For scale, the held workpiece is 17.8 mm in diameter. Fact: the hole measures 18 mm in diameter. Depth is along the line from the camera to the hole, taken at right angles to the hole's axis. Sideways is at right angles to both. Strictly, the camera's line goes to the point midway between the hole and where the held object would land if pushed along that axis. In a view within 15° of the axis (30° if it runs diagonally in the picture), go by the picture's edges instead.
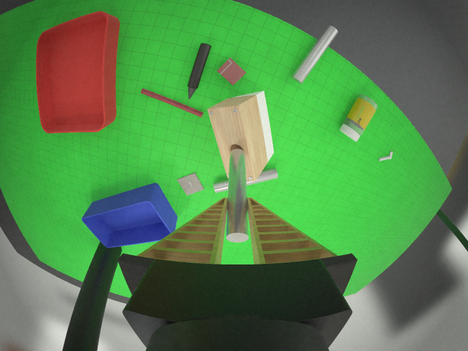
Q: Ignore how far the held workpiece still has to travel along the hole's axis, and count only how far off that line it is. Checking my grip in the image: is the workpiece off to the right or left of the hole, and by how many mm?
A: Right, 4 mm
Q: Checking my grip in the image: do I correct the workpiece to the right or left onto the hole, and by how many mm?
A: Left, 4 mm
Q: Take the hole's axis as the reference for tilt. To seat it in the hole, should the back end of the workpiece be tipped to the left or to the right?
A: left
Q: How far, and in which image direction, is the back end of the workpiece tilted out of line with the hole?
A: 24.7° to the right
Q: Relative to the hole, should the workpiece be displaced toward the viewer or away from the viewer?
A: Away from the viewer
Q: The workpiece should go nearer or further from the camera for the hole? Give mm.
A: Further, 3 mm.
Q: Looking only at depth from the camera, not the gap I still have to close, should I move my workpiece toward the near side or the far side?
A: Toward the far side.
